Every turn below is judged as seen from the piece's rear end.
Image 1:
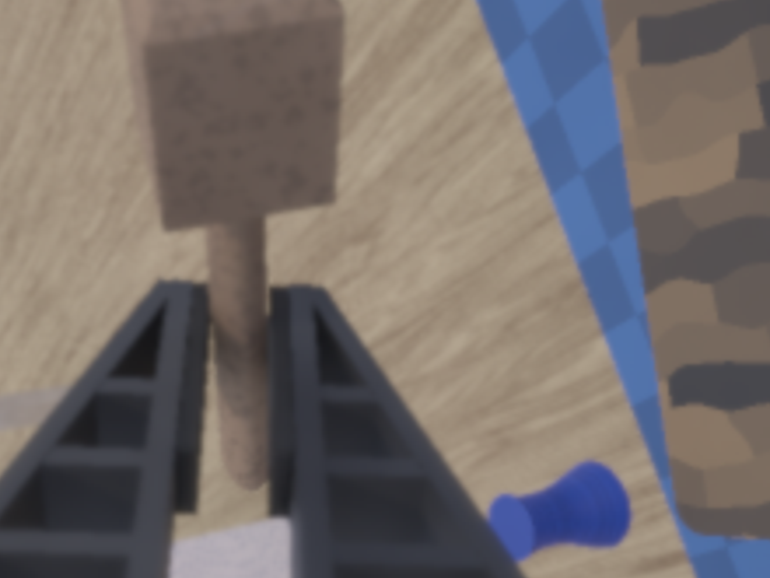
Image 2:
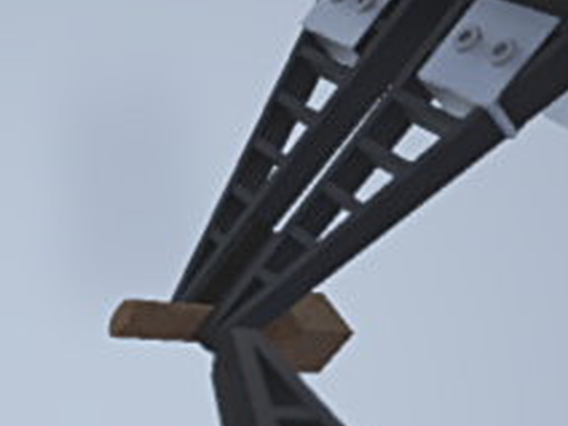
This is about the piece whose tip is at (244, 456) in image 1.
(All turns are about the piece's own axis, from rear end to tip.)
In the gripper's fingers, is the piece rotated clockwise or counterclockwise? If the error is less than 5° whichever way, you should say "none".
Counterclockwise

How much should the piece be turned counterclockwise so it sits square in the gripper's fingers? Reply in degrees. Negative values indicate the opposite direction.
-13.7
